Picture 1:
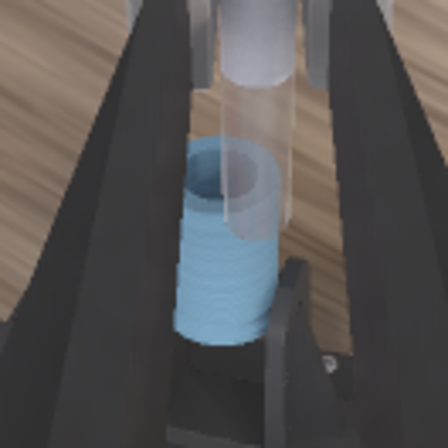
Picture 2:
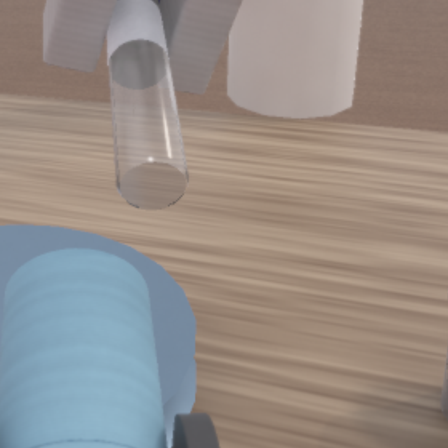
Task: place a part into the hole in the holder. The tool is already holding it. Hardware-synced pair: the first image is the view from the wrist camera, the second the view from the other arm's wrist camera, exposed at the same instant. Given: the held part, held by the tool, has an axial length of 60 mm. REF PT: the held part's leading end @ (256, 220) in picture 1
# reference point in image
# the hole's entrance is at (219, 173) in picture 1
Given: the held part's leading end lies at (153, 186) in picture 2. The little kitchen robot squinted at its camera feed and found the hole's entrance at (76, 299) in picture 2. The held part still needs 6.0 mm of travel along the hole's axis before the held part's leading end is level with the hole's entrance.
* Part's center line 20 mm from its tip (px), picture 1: (257, 120)
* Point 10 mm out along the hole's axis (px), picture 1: (217, 127)
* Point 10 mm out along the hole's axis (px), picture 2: (75, 248)
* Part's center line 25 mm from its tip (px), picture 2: (140, 81)
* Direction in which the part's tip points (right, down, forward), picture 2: [-0.01, 0.61, -0.79]
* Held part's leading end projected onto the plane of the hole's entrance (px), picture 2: (157, 217)
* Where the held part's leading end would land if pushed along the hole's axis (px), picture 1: (256, 247)
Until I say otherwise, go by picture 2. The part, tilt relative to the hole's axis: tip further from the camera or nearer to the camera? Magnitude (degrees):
2° further
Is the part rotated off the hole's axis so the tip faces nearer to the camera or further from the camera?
Further
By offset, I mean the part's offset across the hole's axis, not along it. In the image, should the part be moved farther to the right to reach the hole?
No
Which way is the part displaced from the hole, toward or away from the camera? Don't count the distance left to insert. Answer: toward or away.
toward
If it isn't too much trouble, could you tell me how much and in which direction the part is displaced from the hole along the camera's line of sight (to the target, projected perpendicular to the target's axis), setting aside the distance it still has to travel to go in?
14.9 mm toward the camera
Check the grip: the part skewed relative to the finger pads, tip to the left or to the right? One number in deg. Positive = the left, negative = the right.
1
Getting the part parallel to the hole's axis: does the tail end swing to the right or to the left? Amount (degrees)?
1° left
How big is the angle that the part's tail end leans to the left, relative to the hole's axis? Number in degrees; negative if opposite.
-1
